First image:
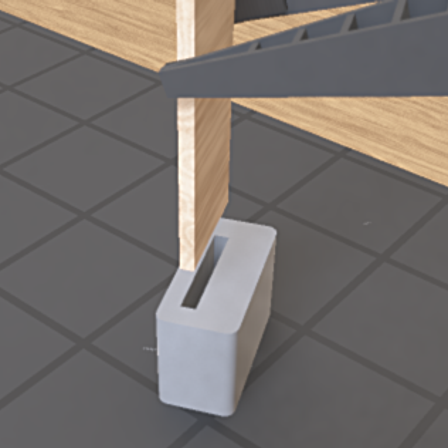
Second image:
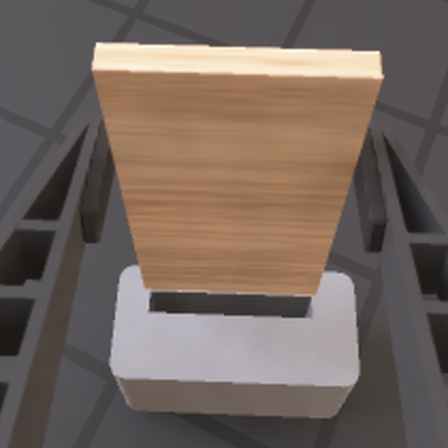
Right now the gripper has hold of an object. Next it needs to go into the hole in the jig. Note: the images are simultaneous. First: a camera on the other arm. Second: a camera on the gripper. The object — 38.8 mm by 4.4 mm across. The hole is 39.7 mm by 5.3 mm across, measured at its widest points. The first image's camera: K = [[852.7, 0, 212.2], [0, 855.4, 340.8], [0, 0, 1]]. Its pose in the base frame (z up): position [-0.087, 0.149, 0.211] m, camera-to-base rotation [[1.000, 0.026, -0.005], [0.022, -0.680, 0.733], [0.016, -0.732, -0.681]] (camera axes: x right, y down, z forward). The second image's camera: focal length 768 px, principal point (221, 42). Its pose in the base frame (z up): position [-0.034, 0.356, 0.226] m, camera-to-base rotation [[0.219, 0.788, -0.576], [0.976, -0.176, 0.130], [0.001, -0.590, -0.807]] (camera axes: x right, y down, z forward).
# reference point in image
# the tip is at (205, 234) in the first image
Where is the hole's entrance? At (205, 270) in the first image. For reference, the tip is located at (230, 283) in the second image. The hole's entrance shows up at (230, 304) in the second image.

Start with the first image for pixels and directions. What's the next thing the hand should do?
It's lined up and straight, so guide it straight in.

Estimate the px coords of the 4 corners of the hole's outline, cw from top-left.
(214, 235), (229, 237), (196, 309), (179, 306)

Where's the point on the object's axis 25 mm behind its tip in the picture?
(206, 165)

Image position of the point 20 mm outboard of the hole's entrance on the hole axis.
(206, 219)

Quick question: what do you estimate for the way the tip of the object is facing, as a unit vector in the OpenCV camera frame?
[-0.02, 0.73, 0.68]

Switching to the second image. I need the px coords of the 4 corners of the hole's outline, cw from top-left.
(150, 290), (311, 296), (312, 318), (148, 312)

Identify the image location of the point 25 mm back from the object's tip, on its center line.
(231, 241)

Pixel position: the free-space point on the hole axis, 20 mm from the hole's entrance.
(231, 276)

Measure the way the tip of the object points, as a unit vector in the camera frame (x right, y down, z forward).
[0.00, 0.59, 0.81]

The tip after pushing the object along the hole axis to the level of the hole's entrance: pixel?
(229, 303)

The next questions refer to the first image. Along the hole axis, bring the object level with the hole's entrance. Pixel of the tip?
(204, 270)
